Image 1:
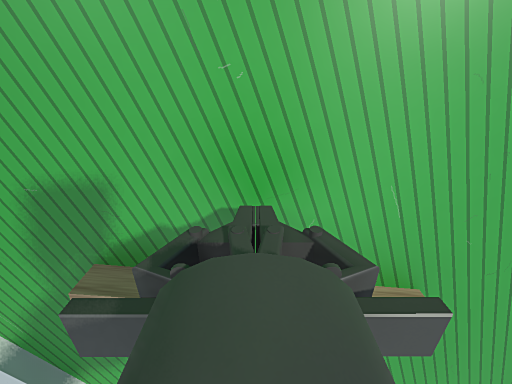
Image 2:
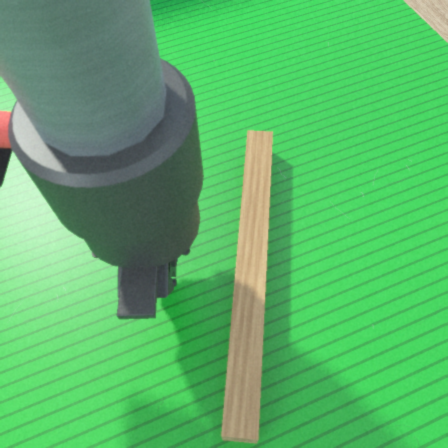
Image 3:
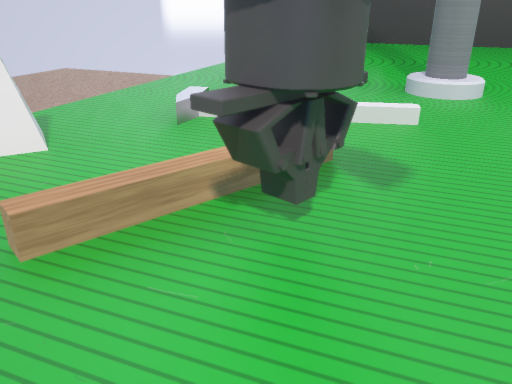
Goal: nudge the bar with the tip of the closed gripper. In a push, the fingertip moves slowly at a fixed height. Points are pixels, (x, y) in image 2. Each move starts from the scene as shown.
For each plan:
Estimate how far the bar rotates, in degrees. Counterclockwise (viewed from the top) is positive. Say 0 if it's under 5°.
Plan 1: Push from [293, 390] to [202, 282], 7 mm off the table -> -32
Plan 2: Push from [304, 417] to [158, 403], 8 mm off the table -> -29
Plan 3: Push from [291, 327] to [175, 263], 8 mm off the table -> -40
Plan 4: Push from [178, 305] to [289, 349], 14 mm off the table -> 23
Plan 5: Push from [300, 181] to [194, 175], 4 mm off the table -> 32
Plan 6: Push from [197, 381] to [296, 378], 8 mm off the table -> 24
